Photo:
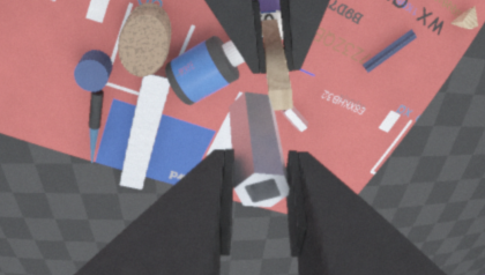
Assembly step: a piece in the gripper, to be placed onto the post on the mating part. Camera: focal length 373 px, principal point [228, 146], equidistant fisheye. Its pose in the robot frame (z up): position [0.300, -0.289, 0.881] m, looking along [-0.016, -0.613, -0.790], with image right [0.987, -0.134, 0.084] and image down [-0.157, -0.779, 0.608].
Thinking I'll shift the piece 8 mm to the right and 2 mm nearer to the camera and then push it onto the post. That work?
Not yet. Swing the piece's back end 4 deg to the left and 6 deg nearer to the camera, pivoting on its leading end. Twist it 12 deg clockwise, as seen from its back end. Then make that move, and guide it straight on.

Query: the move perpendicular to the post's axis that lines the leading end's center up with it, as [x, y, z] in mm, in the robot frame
[7.9, 1.4, 1.0]

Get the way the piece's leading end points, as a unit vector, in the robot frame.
[0.06, 0.11, -0.99]

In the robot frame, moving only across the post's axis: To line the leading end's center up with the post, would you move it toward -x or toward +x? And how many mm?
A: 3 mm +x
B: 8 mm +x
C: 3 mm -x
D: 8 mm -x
B
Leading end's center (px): [251, 108]
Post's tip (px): [280, 100]
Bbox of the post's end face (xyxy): [268, 89, 292, 110]
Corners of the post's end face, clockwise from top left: [268, 90], [291, 89], [292, 109], [269, 110]
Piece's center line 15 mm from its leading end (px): [257, 147]
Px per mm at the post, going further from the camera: 3.1
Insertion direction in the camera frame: [0.04, -0.63, 0.78]
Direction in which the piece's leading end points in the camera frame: [-0.04, -0.70, 0.71]
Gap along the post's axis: 1 mm
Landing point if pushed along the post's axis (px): [251, 106]
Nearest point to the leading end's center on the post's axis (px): [280, 101]
